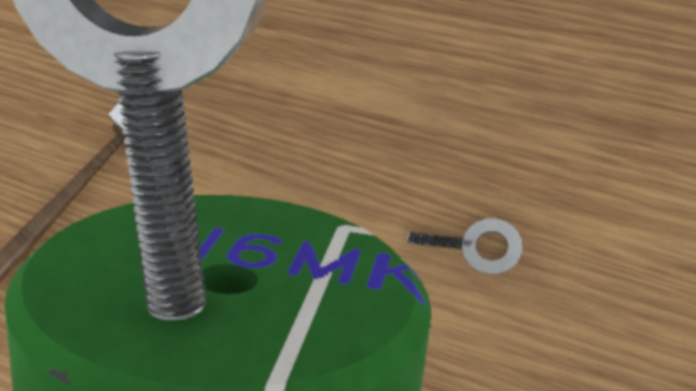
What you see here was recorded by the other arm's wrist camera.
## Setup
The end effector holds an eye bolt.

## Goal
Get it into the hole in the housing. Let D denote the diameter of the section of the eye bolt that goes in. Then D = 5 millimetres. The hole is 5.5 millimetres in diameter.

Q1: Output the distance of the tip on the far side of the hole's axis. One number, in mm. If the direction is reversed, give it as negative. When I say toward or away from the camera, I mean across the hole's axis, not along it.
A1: -5.7

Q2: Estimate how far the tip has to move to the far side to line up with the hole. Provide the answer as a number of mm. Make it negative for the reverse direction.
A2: 5.7

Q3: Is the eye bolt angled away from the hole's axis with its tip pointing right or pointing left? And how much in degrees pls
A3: Right, 6°

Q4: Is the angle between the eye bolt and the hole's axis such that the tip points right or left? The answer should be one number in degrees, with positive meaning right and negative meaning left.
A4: 6
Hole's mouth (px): x=227, y=278
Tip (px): x=177, y=306
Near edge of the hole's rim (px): x=228, y=294
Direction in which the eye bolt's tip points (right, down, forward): [0.09, 0.90, 0.42]

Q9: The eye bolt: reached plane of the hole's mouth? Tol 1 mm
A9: Yes
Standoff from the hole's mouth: 0.4 mm
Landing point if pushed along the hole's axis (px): x=177, y=310
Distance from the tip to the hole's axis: 7.1 mm
